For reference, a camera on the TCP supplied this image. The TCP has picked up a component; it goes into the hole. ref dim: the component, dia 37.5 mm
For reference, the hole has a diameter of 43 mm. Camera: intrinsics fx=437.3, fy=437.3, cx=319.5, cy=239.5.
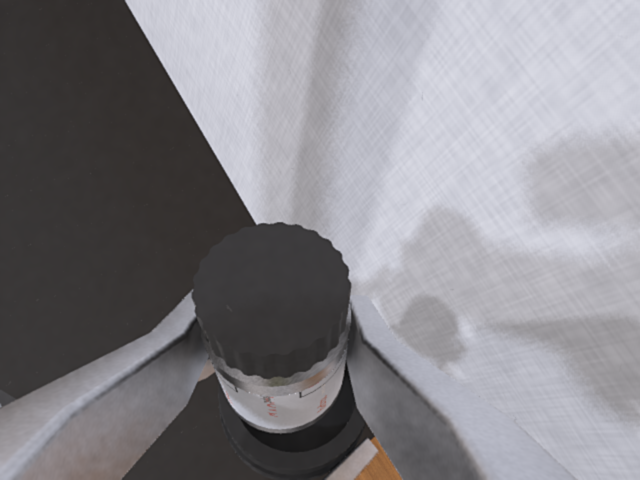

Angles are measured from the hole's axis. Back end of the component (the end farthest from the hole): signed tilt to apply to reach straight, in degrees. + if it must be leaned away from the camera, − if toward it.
-5°

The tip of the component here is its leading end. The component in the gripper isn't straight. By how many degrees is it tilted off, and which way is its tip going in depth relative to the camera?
5°, tip toward the camera
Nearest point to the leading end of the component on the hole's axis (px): (297, 372)
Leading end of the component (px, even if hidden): (283, 372)

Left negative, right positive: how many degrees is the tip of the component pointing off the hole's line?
3°

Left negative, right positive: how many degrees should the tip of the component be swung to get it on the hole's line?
-3°
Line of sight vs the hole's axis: 15°
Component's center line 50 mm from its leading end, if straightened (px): (284, 306)
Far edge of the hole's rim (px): (298, 325)
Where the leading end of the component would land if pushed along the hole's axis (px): (283, 384)
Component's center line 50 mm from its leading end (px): (272, 288)
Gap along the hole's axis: 13.7 mm
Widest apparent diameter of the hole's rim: 127 px
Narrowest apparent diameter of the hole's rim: 124 px
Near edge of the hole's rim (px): (293, 452)
